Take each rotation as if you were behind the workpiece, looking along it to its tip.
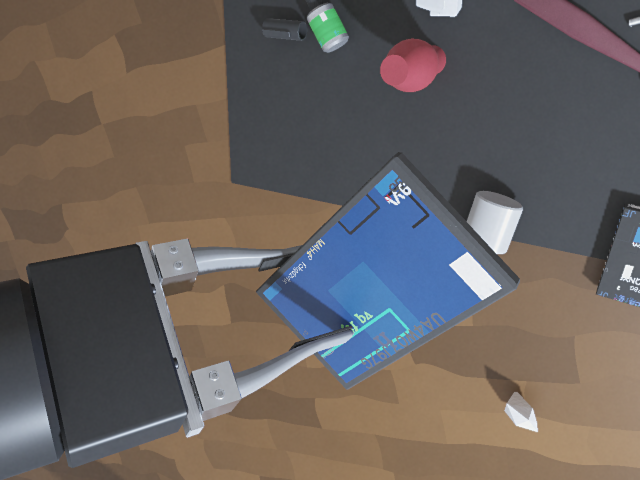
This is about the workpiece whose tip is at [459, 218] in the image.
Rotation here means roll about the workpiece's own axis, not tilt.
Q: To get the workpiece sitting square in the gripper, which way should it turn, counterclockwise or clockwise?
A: counterclockwise
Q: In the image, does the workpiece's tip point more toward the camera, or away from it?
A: toward
